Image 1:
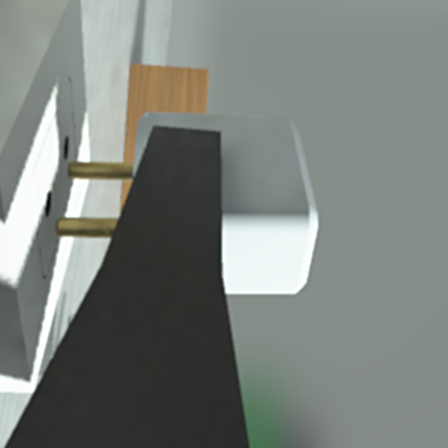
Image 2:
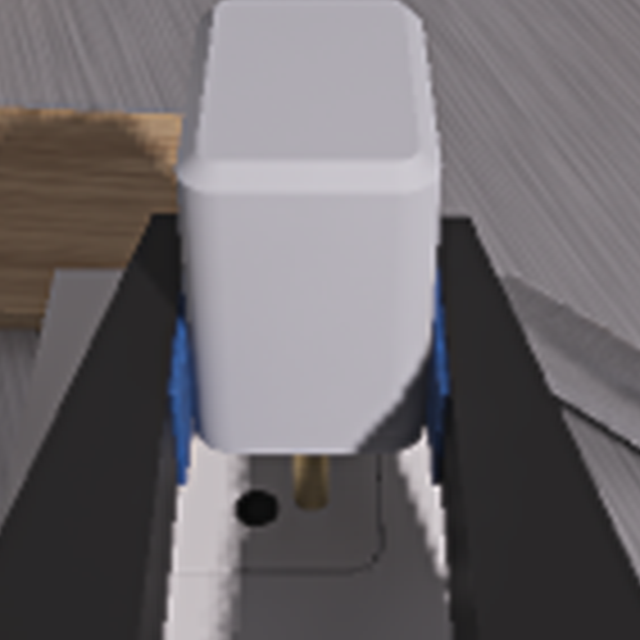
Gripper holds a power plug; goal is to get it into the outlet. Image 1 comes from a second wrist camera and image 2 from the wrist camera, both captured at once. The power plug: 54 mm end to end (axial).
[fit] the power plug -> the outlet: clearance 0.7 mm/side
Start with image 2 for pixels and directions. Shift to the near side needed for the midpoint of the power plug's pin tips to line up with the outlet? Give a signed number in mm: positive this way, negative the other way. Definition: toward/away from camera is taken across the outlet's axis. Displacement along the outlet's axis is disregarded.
-0.2

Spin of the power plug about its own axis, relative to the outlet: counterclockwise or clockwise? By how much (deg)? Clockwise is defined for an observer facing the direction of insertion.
0°

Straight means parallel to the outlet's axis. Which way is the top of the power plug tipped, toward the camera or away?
away

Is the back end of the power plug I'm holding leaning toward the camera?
No.

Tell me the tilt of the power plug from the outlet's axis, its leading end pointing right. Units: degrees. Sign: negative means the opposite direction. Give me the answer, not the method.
0
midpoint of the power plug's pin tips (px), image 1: [63, 197]
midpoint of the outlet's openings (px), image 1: [57, 174]
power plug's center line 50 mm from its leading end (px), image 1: [282, 200]
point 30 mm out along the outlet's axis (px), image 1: [194, 182]
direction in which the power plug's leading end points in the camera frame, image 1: [-0.99, -0.03, -0.11]
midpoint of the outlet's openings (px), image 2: [259, 449]
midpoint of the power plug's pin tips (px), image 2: [311, 445]
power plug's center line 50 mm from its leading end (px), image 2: [309, 106]
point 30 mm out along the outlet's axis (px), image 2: [252, 272]
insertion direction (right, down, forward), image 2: [0.00, 0.77, 0.63]
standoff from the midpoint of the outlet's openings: 0.8 mm
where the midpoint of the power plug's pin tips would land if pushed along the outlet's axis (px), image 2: [311, 449]
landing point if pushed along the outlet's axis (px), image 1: [59, 197]

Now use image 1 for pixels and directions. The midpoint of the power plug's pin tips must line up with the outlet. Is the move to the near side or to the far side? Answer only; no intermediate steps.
near side

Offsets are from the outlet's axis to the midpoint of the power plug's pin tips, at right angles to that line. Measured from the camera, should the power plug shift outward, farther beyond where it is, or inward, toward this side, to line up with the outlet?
Inward
